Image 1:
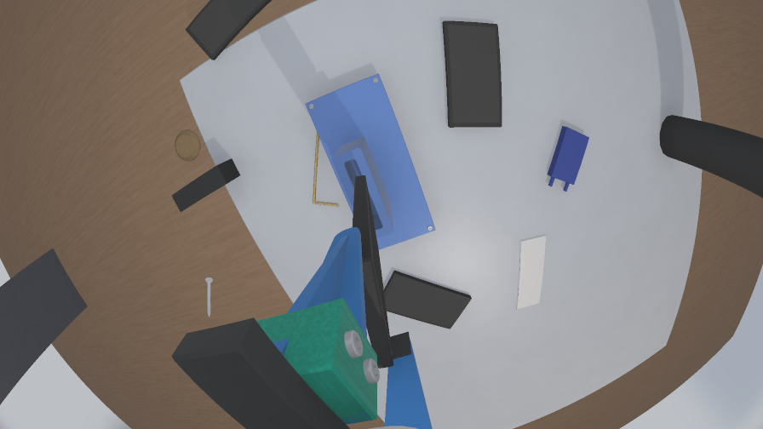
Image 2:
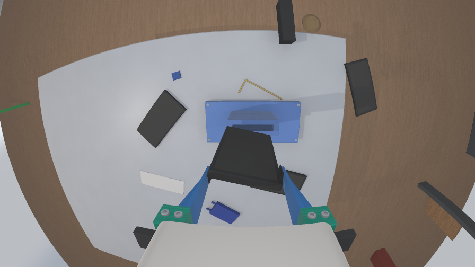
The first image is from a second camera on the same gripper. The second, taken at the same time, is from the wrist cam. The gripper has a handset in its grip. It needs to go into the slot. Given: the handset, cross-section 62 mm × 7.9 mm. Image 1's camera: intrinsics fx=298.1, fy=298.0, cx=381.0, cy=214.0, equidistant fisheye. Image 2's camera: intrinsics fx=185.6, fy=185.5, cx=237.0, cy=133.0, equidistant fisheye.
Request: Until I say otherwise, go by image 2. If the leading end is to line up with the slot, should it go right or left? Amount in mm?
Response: Right, 7.5 mm
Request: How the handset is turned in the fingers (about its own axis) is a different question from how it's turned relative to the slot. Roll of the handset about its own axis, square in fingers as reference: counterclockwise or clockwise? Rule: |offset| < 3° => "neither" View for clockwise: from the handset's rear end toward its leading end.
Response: Clockwise
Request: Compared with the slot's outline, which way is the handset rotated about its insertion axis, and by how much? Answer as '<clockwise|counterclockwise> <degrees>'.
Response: clockwise 12
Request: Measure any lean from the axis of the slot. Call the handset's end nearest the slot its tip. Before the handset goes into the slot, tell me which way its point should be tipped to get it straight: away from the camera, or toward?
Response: Away
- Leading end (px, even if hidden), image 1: (367, 214)
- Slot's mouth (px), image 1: (364, 196)
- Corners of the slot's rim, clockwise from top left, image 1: (343, 163), (354, 158), (383, 227), (372, 231)
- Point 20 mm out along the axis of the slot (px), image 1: (362, 204)
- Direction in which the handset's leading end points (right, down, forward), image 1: [-0.07, -0.38, 0.92]
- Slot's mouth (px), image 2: (253, 128)
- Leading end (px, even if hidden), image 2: (248, 132)
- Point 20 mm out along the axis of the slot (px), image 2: (253, 131)
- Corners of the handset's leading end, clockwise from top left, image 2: (227, 126), (269, 135), (268, 139), (226, 130)
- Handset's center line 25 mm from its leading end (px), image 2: (247, 139)
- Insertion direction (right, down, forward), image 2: [0.04, -0.29, 0.96]
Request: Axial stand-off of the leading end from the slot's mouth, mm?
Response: Unclear at this size: about 1 to 30 mm. A closer look would settle it.
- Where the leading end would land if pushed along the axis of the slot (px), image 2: (248, 128)
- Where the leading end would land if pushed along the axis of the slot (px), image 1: (368, 204)
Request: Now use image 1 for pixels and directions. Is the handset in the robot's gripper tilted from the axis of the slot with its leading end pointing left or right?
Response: Left
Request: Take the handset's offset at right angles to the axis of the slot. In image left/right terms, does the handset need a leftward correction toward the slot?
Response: Yes
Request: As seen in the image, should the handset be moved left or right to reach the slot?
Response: Left
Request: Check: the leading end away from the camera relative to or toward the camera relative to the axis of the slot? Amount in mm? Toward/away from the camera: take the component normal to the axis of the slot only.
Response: Away, 6.3 mm
